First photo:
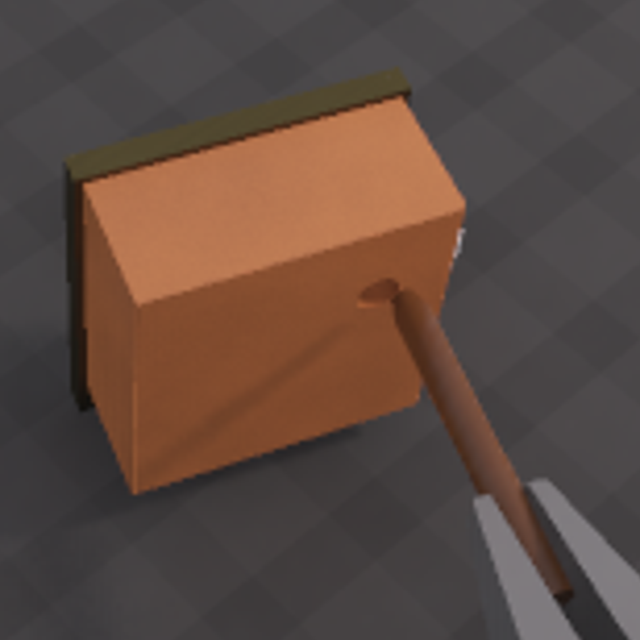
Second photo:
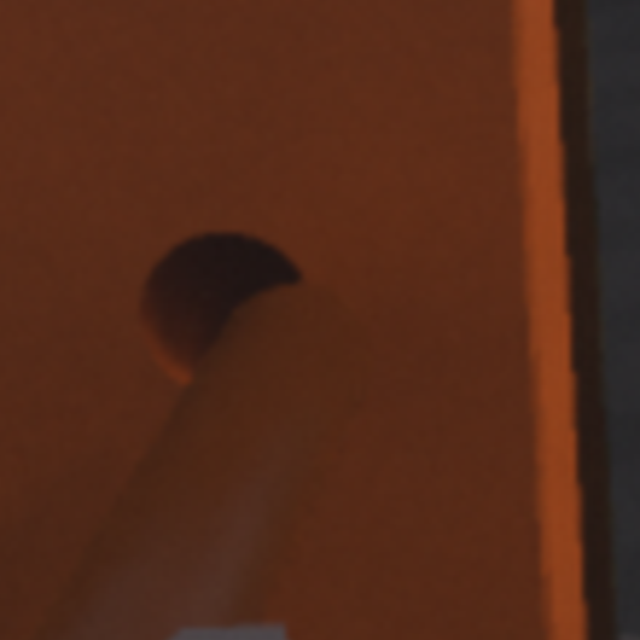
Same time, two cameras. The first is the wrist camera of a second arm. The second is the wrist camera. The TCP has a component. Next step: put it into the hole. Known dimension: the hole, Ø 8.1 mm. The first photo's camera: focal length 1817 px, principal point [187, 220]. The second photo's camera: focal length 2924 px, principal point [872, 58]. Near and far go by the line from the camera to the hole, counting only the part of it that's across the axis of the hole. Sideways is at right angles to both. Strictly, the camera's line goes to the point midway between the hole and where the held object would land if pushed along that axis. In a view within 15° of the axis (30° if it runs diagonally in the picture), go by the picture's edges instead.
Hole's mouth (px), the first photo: [378, 293]
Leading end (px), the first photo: [403, 296]
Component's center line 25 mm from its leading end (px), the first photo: [460, 411]
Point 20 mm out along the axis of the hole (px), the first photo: [426, 383]
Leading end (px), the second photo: [310, 330]
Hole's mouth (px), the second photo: [226, 314]
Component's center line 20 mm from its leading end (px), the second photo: [227, 486]
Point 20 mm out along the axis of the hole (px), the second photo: [150, 464]
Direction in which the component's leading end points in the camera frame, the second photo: [-0.02, -0.22, 0.98]
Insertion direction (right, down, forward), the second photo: [-0.06, -0.22, 0.97]
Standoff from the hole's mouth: 1.9 mm
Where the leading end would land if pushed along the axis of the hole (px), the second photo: [316, 318]
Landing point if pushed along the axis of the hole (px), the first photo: [399, 288]
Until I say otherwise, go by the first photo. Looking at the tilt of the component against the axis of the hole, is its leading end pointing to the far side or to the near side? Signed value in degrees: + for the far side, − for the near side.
1
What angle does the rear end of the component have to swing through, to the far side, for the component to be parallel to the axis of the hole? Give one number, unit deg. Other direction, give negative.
1
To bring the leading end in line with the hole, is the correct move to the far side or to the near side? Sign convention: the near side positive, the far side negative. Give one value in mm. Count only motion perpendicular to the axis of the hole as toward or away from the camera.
1.9
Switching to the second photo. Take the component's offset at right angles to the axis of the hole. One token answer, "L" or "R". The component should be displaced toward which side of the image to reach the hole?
L
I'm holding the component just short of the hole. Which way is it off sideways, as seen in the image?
Right.
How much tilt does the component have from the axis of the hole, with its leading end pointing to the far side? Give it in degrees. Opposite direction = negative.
-1
